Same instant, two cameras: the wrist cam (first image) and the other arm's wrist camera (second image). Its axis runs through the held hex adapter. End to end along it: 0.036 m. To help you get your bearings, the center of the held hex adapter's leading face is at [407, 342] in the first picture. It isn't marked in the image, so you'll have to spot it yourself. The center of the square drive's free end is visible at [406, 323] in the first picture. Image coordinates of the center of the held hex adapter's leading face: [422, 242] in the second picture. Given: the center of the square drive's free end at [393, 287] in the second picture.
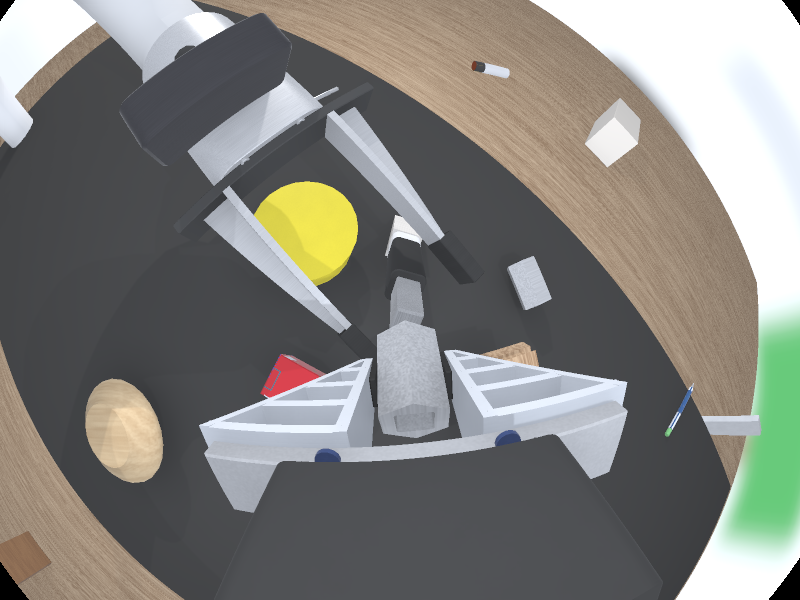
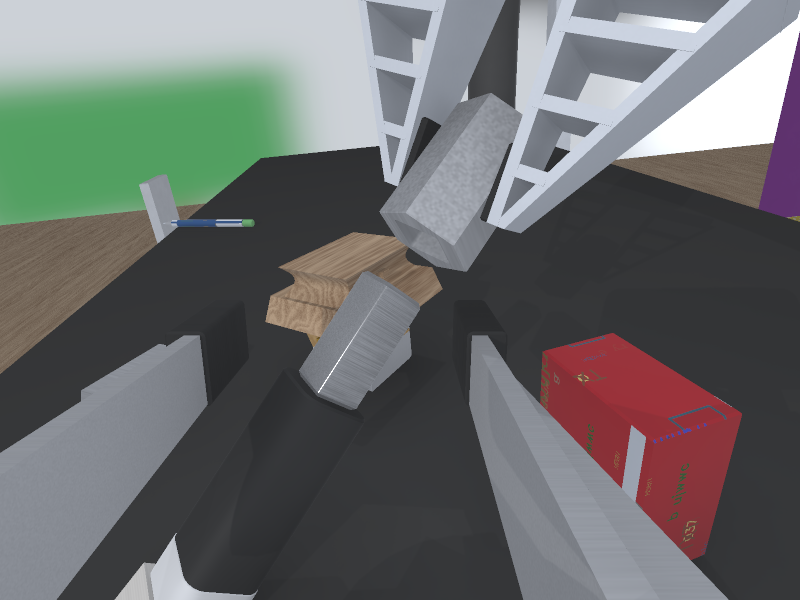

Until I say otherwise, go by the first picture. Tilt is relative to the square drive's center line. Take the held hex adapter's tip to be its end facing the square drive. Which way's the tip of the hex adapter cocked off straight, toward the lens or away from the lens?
Toward
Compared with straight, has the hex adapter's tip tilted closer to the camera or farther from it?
Closer to the camera.
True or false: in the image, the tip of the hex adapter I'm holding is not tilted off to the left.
False
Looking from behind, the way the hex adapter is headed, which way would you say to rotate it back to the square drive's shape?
Clockwise.
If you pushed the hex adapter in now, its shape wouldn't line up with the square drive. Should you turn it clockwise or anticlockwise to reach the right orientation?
Turn it clockwise.
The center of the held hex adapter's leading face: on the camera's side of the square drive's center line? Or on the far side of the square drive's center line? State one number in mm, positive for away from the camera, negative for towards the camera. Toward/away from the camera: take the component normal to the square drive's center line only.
0.0
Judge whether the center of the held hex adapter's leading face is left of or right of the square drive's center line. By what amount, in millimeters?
0.1 mm left
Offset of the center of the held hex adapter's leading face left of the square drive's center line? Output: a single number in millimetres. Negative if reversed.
0.1
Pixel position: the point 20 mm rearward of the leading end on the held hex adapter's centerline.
[411, 383]
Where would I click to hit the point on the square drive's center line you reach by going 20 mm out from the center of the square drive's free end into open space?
[407, 353]
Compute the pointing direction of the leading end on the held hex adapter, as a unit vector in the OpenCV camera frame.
[-0.06, -0.62, 0.78]
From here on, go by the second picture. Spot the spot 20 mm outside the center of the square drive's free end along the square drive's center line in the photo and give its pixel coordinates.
[436, 219]
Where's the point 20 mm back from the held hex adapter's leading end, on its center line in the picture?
[465, 180]
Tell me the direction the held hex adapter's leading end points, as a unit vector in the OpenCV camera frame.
[-0.56, 0.81, -0.16]
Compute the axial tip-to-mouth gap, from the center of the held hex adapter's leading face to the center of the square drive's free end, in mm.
13.3
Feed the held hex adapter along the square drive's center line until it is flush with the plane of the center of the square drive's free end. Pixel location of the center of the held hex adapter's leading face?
[393, 287]
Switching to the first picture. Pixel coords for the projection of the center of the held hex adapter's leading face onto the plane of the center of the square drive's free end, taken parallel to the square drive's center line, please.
[406, 323]
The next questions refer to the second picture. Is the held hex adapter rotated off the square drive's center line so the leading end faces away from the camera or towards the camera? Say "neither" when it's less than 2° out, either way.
Towards
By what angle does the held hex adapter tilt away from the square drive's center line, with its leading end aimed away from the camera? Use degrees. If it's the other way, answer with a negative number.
-8
